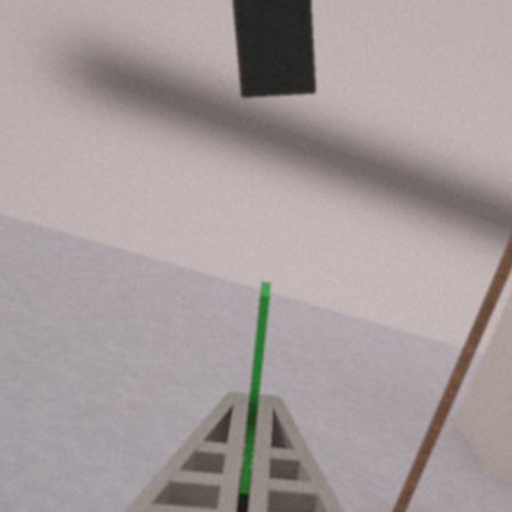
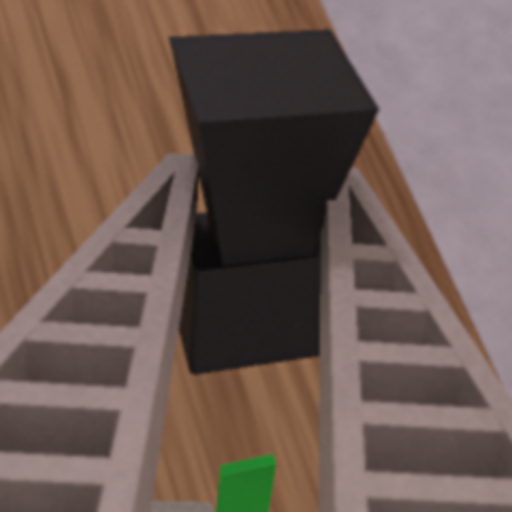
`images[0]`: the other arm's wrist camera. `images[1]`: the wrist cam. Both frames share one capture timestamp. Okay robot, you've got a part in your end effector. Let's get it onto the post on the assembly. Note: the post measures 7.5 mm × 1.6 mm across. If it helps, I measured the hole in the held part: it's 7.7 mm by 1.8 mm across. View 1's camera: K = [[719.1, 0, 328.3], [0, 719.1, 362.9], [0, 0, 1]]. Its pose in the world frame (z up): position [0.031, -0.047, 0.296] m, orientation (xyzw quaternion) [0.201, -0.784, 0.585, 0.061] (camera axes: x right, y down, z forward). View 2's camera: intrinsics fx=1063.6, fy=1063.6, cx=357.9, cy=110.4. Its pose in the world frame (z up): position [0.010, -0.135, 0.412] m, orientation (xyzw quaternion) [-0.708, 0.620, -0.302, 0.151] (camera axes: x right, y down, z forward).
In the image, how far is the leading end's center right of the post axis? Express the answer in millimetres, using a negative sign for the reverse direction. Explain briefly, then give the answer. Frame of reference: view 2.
Leading end at [248, 337], post at [248, 464]
Gap along the axis ≈ 28.6 mm
Pushed straight on, it lands at [234, 462]
Its miss has a component of 13.7 px left
Scale that way ≈ 7.39 px/mm
Offset = 13.7 / 7.39 = 1.9 mm
Answer: -1.9
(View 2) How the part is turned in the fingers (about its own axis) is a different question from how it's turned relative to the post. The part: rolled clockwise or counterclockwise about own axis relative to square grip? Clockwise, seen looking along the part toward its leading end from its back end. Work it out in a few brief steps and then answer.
Across its leading end, its midline runs from [182, 346] to [313, 328]
Square in the fingers, that would run from [181, 333] to [315, 341]
So it's rolled about 16° counterclockwise
Answer: counterclockwise
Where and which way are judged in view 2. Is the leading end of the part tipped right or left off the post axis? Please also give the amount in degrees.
1 degree right
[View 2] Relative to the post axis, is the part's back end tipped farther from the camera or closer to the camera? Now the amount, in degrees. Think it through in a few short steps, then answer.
If it were straight, the part would be seen about 36° from end-on
It's seen about 46° from end-on
Its back end leans 46 - 36 = 10° farther from the camera, so its leading end points closer to the camera
Answer: 10 degrees farther
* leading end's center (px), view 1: [280, 95]
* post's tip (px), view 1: [265, 288]
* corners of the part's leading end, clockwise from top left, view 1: [240, 98], [248, 96], [315, 93], [317, 94]
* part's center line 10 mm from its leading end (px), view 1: [274, 16]
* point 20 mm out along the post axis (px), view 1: [279, 157]
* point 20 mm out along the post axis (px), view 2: [259, 381]
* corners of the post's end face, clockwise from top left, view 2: [220, 465], [273, 453], [276, 464], [222, 476]
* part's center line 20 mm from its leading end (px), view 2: [260, 200]
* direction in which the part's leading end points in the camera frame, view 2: [-0.11, 0.85, 0.52]
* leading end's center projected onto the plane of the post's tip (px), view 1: [260, 291]
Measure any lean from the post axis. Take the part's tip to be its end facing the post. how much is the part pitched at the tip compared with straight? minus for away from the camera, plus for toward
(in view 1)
+2°
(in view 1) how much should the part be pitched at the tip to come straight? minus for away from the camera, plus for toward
-2°
